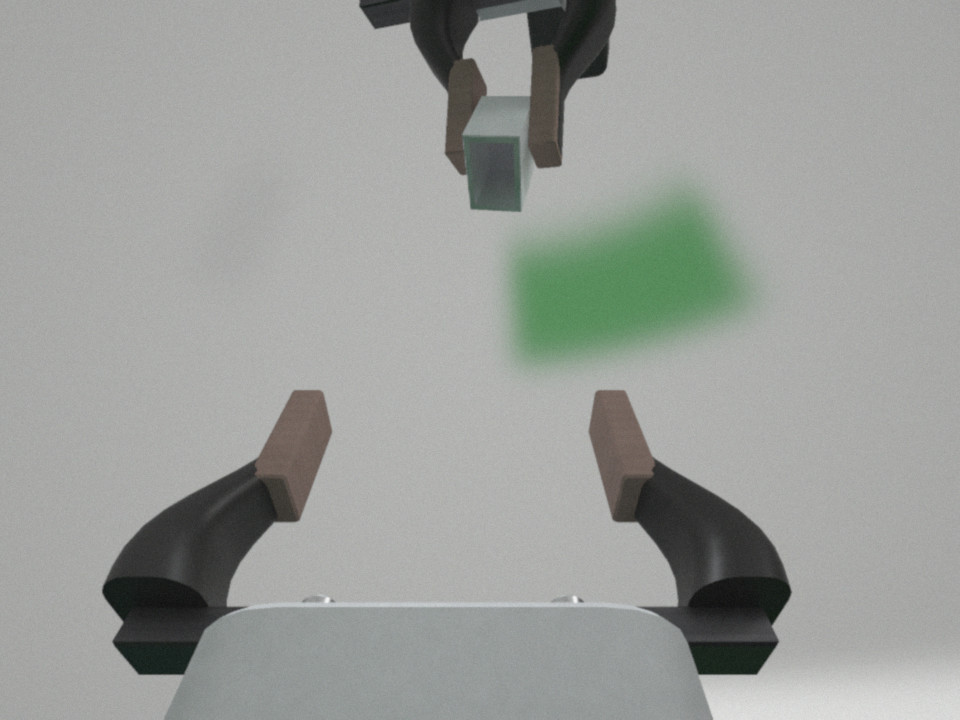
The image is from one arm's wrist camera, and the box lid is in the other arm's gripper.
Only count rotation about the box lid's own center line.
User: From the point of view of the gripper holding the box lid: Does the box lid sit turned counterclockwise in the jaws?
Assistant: Yes
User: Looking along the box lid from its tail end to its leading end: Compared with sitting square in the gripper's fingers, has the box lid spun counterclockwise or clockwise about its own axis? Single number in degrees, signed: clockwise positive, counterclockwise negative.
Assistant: -7
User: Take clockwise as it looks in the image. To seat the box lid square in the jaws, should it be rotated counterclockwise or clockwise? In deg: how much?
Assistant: 7 degrees counterclockwise
